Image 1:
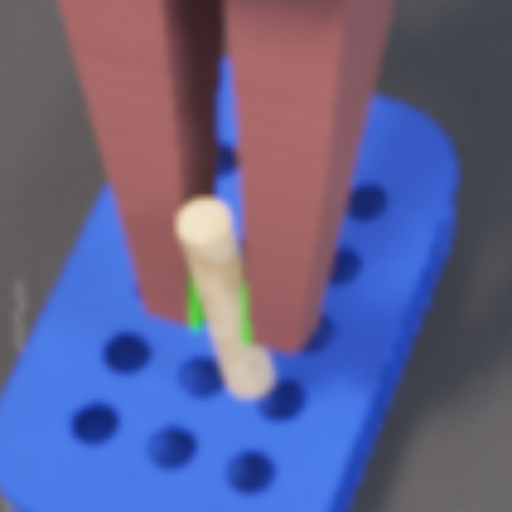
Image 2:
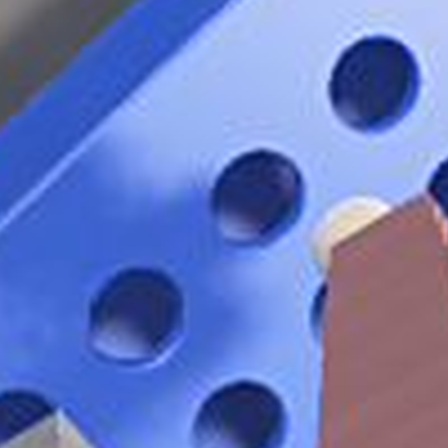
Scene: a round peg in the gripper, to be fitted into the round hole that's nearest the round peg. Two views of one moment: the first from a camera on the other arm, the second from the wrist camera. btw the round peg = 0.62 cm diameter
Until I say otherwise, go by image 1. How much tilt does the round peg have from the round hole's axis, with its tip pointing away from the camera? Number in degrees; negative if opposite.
-4
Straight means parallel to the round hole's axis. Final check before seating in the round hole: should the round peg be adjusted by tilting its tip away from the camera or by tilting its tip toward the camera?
It should be adjusted by tilting its tip 4° away from the camera.
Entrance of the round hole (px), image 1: (280, 399)
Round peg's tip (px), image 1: (250, 378)
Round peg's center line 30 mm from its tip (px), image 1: (212, 250)
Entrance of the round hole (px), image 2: (258, 200)
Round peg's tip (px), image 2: (356, 243)
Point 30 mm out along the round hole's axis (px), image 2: (441, 354)
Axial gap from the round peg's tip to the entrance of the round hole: 8 mm
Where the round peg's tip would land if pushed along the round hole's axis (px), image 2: (310, 206)
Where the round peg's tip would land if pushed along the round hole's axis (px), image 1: (253, 407)
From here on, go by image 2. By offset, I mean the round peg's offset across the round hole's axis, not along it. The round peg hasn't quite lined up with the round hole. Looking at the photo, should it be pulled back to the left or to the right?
It should be pulled back to the left.
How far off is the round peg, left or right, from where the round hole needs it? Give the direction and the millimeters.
4 mm right
